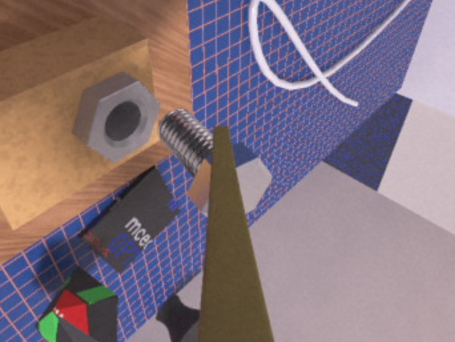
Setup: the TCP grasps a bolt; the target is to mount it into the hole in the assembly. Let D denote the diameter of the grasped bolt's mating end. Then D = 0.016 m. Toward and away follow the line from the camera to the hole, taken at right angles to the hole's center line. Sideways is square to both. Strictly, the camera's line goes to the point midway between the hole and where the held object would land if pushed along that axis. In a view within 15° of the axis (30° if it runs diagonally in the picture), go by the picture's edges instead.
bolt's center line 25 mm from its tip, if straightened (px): [220, 154]
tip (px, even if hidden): [174, 125]
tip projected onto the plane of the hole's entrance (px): [153, 111]
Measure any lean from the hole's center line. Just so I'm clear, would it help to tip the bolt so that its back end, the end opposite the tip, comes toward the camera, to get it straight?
No
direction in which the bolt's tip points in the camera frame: [-0.55, -0.55, 0.63]
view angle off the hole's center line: 47 degrees
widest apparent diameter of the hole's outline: 44 px
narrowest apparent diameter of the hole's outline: 30 px
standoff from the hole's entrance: 13 mm
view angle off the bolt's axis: 46 degrees
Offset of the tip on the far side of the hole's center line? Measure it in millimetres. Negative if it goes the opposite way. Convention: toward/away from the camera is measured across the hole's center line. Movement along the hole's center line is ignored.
9
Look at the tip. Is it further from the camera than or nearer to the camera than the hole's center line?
further
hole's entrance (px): [126, 123]
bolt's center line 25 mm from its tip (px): [208, 161]
